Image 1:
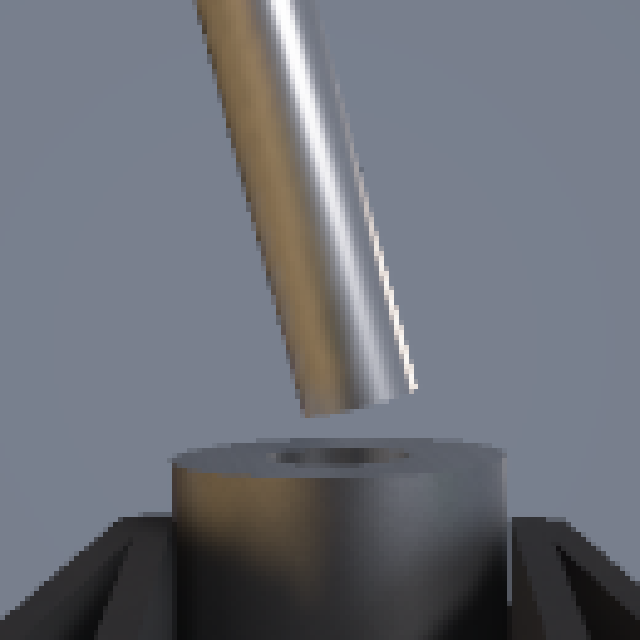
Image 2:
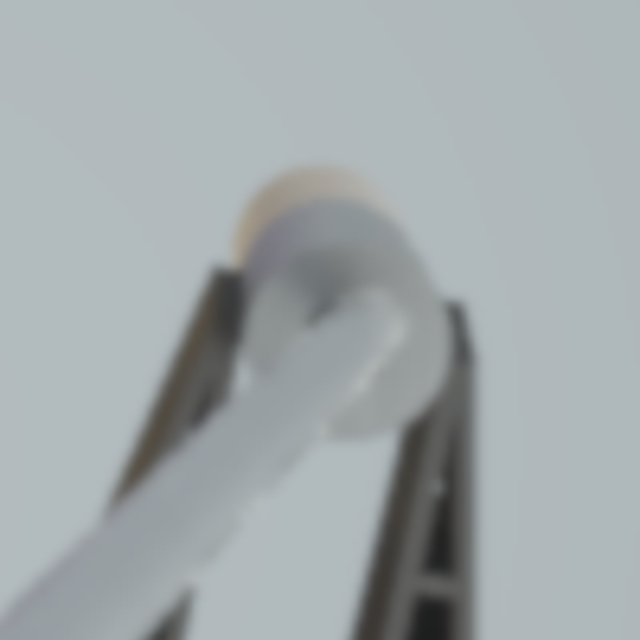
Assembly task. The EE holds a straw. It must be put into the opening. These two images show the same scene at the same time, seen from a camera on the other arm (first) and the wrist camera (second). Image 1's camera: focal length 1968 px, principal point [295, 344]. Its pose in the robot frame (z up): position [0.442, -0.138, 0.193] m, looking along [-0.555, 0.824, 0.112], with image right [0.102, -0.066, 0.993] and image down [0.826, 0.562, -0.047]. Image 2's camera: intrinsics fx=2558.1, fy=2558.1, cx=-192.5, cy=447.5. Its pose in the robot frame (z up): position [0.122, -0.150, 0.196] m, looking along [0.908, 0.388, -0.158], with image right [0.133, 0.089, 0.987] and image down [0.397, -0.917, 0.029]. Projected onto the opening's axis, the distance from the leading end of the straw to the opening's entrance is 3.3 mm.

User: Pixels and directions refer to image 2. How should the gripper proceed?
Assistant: Tilt the straw's tail end 13.5° to the right, pivoting on its tip. Shift the straw 1.9 mm to the left and 3.0 mm toward the bottom of the picture. Then guide it straight in.
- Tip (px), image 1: [359, 401]
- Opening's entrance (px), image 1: [338, 455]
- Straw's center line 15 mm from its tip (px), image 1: [303, 185]
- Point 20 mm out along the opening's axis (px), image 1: [332, 151]
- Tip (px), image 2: [368, 323]
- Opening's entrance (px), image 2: [346, 343]
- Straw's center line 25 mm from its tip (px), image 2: [324, 368]
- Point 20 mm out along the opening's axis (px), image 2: [358, 385]
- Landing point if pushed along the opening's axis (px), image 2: [366, 317]
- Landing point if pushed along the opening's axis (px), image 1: [360, 449]
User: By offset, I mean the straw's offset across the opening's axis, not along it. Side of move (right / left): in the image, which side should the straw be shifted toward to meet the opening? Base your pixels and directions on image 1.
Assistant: Left
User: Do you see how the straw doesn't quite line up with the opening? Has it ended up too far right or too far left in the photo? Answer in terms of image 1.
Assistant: It's ended up too far right.
